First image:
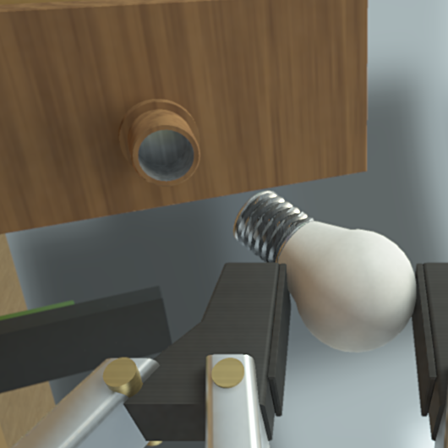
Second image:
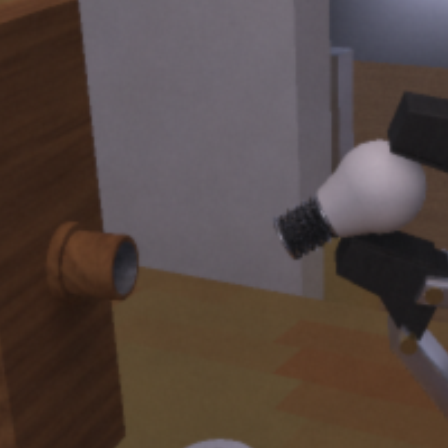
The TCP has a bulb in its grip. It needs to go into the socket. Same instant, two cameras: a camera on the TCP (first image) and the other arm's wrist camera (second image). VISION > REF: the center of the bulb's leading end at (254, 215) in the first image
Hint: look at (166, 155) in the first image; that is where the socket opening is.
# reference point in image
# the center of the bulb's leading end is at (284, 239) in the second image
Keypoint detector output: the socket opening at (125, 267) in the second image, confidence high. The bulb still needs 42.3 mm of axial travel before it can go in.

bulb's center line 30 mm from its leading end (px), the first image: (376, 305)
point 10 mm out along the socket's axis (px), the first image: (171, 170)
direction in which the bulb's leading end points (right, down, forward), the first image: [-0.76, -0.52, 0.38]
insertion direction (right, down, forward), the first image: [-0.39, -0.43, 0.81]
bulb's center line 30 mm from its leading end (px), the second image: (397, 177)
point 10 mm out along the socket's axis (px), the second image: (162, 271)
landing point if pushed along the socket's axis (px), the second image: (119, 225)
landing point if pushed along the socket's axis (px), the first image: (213, 146)
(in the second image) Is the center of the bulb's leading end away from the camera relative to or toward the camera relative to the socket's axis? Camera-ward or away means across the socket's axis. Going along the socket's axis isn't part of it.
toward
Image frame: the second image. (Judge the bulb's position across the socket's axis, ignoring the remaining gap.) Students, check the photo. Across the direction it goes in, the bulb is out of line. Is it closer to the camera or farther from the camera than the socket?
Closer
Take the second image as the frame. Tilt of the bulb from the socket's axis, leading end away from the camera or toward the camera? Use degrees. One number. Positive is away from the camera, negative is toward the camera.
-5.5
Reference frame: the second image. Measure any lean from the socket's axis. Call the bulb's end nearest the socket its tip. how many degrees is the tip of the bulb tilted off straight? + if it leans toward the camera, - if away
+5.5°
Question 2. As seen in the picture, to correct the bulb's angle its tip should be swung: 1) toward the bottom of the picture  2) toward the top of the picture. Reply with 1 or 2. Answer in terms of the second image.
2
